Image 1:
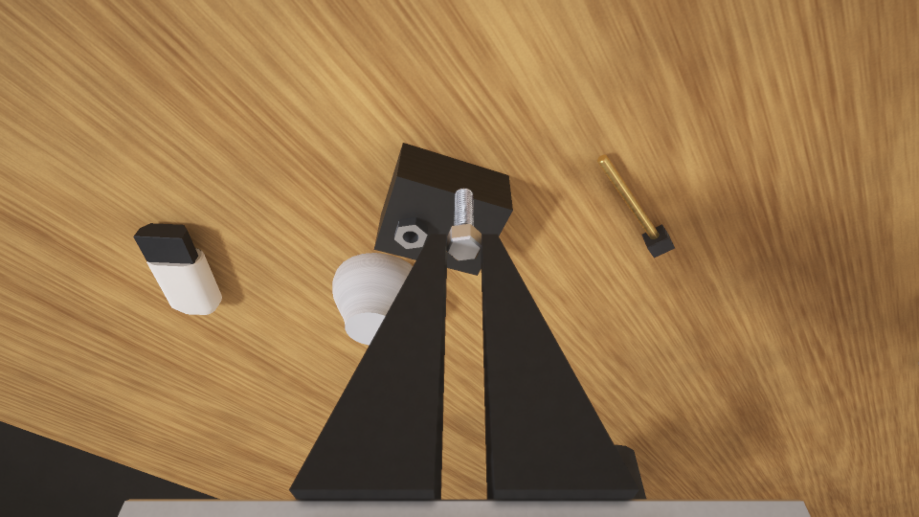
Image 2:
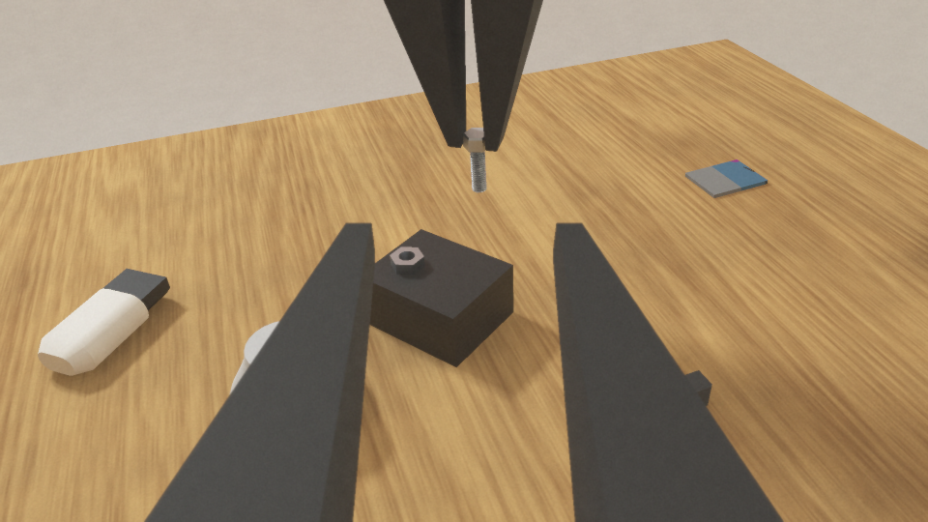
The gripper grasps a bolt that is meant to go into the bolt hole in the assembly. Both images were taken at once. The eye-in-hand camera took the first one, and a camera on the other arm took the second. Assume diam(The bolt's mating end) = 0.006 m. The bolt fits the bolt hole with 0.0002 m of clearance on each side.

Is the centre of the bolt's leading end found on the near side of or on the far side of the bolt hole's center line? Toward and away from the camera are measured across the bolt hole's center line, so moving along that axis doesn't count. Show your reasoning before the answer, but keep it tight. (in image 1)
Image 1: tip at (464, 195), bolt hole at (410, 237)
Image 2: tip at (479, 189), bolt hole at (406, 255)
Let g be the gap along the axis, d the offset away from image 1's camera, and s the offset to the right in image 1
s ≈ 17.9 mm
In image 1 it looks -15.8 mm out along the axis: 0.66 g + 0.75 d - 0.05 s = -15.8
In image 2 it looks 23.3 mm out along the axis: 0.82 g - 0.5 d - 0.28 s = 23.3
Solving: g = 14.6 mm, d = -32.7 mm
Answer: near side

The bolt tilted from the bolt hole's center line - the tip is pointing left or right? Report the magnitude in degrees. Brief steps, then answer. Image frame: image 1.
Tip at (464, 195)
20 mm back along its center line: (464, 237)
If it were straight, that would be at (464, 235)
The difference has a component of 0.2 px right
At about 3.37 px/mm, that's 0.2 / 3.37 = 0.1 mm
Its rear end leans asin(0.1 / 20) = 0° that way
Answer: 0°

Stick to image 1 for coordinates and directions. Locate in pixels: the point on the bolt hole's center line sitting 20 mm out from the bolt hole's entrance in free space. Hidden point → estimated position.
(406, 273)

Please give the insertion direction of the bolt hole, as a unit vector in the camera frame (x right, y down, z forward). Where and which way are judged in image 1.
[0.00, -0.69, 0.72]

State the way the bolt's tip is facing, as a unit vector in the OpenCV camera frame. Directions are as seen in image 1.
[0.00, -0.72, 0.69]

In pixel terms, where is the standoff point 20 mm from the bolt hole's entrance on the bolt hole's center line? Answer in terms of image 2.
(401, 212)

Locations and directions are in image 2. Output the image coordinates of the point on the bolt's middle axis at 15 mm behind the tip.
(477, 156)

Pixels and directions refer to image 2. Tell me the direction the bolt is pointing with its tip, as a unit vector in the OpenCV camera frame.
[0.06, 0.78, 0.62]

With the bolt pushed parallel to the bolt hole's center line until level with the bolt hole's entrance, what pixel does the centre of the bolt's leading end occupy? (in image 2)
(480, 219)

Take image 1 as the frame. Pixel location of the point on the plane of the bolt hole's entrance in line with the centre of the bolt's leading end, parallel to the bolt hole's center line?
(464, 170)

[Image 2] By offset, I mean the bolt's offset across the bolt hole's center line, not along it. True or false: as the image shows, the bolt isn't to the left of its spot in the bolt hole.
True

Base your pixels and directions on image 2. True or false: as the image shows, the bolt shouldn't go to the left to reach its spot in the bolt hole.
False
